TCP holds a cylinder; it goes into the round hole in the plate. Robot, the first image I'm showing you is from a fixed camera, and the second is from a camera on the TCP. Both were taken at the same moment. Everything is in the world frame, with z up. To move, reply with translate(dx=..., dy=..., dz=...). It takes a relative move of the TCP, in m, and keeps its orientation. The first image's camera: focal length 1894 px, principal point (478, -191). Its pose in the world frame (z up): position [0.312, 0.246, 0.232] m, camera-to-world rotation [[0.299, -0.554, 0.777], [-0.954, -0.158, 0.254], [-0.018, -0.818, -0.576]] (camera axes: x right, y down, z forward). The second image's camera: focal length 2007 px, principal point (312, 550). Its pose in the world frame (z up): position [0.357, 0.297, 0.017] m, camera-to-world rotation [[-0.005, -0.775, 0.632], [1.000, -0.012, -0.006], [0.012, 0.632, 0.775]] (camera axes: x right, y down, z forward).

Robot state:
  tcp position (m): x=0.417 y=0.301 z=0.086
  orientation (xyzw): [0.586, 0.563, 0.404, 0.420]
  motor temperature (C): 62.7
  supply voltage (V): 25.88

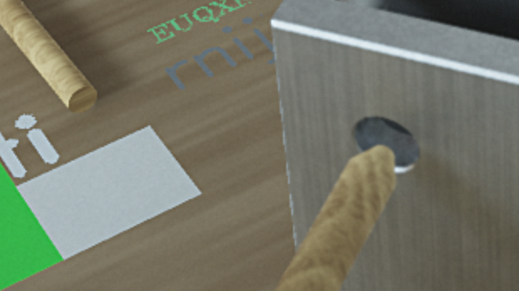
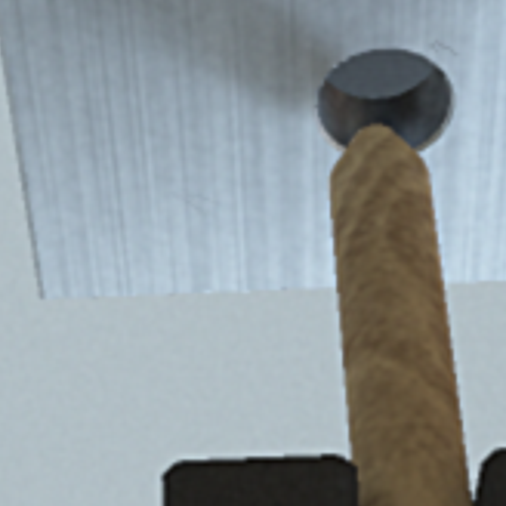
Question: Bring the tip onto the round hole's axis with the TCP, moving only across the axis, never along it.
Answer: translate(dx=0.000, dy=0.001, dz=-0.001)

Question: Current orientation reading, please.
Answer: [0.586, 0.563, 0.404, 0.420]
